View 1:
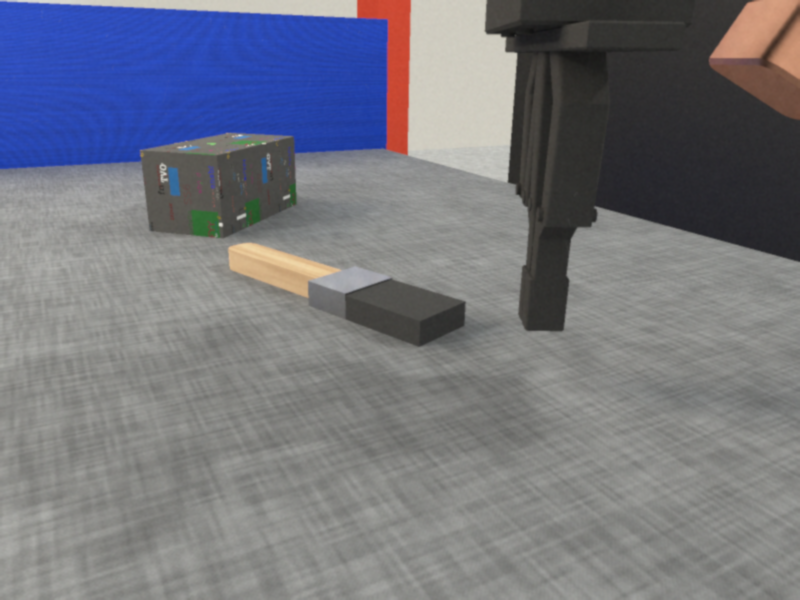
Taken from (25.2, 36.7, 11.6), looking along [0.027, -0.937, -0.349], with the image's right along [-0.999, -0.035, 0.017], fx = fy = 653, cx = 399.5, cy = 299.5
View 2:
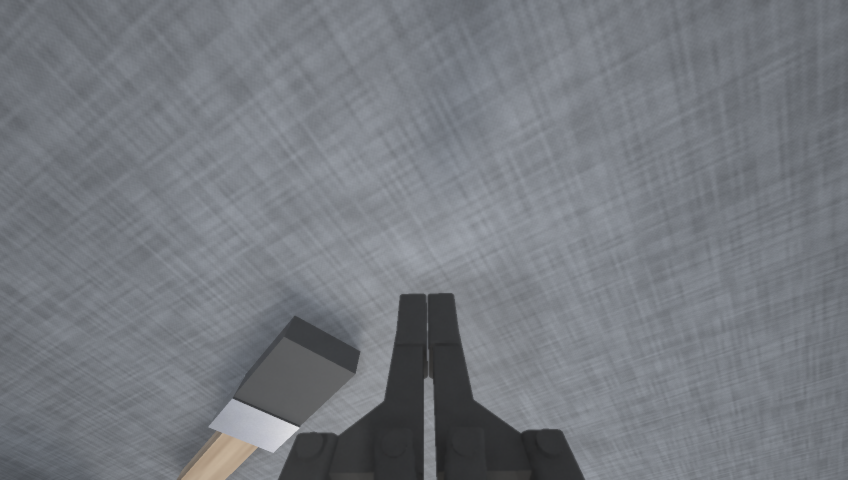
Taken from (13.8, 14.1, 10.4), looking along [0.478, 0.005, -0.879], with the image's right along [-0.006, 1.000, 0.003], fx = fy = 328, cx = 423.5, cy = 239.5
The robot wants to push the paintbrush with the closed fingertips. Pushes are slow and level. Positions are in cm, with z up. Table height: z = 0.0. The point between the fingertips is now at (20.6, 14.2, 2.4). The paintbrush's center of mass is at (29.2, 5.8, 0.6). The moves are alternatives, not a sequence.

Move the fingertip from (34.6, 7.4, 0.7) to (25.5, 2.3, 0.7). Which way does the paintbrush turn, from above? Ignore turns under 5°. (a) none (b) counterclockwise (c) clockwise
c

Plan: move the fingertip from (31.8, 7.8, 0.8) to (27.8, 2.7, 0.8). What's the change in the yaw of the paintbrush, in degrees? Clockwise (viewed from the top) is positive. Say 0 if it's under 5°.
35

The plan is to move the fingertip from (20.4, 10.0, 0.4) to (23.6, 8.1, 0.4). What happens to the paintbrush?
It slides along with almost no turn.

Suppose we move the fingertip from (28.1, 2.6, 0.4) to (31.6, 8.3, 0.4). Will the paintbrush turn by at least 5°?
Yes.

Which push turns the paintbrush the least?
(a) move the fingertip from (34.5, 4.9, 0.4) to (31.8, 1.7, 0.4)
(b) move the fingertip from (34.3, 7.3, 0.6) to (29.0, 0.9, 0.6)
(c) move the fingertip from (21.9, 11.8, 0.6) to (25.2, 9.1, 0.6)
(c)

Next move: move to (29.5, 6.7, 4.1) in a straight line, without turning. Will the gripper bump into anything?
No
